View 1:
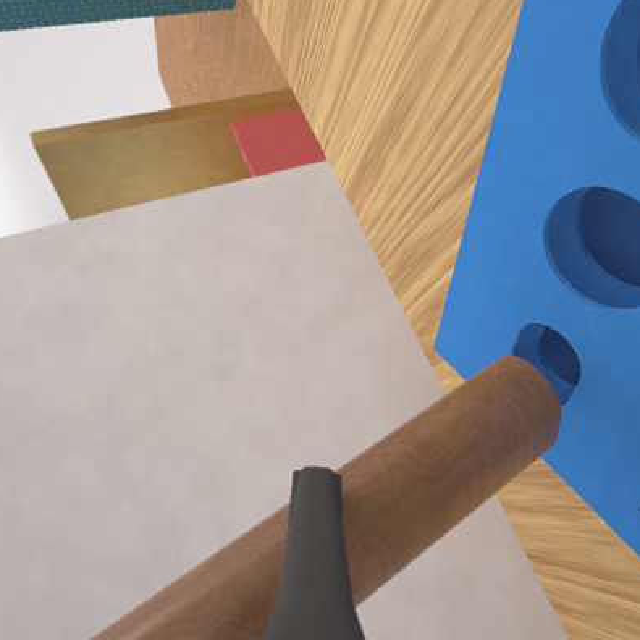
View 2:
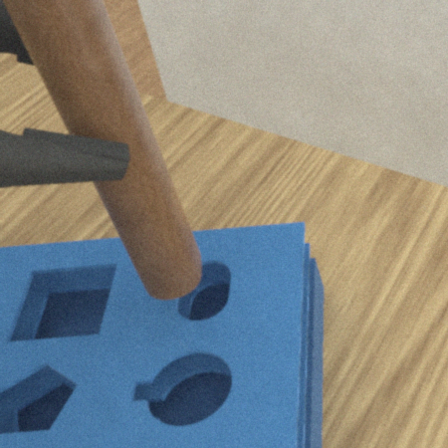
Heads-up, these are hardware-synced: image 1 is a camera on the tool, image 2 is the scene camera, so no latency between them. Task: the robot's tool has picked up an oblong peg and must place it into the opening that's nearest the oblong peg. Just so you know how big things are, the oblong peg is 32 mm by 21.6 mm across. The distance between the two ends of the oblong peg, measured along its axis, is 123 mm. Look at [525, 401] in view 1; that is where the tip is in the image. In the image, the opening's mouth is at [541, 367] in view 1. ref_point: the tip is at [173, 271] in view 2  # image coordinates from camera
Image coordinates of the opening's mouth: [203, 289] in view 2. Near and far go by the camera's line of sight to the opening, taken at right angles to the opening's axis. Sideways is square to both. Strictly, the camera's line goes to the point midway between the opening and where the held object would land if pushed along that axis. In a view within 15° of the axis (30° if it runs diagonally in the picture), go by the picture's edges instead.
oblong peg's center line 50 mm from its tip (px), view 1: [383, 508]
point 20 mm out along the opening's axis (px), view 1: [496, 396]
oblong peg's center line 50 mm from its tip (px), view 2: [127, 165]
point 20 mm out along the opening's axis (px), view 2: [189, 258]
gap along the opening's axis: 16.8 mm
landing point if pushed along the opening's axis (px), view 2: [187, 297]
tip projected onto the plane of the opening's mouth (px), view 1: [563, 375]
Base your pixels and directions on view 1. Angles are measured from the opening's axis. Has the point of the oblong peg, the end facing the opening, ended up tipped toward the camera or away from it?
Toward the camera
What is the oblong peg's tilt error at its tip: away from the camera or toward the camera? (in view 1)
The tip is off by 6° toward the camera.
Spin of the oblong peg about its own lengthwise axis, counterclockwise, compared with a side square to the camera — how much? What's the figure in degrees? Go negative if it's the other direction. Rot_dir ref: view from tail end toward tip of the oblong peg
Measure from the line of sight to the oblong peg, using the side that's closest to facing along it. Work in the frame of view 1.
24
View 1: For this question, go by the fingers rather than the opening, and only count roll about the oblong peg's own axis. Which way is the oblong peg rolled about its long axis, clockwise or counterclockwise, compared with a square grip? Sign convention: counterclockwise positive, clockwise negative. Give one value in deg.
-3
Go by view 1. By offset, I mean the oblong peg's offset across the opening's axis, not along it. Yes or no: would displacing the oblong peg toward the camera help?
No
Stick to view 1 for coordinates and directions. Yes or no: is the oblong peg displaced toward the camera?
Yes
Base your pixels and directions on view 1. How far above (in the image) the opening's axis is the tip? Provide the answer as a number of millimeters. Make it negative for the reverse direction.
-5.3
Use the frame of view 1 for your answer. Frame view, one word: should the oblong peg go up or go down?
up
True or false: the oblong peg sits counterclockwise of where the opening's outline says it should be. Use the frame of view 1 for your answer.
True.
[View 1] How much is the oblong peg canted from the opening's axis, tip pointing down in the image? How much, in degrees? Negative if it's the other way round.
-2
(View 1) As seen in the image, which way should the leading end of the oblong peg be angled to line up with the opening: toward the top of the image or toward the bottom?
bottom
